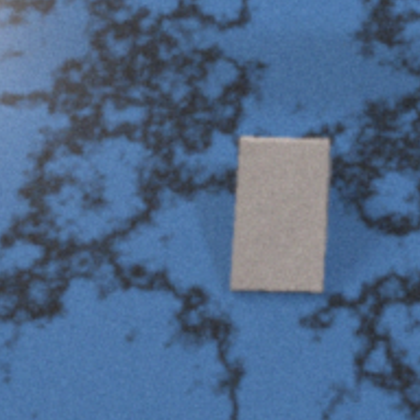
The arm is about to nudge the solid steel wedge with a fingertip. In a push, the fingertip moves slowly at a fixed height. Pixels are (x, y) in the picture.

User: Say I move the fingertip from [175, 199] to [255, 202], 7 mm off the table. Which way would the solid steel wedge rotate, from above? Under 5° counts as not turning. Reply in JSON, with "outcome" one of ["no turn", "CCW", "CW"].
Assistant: {"outcome": "no turn"}

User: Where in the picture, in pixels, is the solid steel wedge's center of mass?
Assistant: [283, 200]

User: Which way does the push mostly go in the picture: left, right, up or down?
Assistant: right
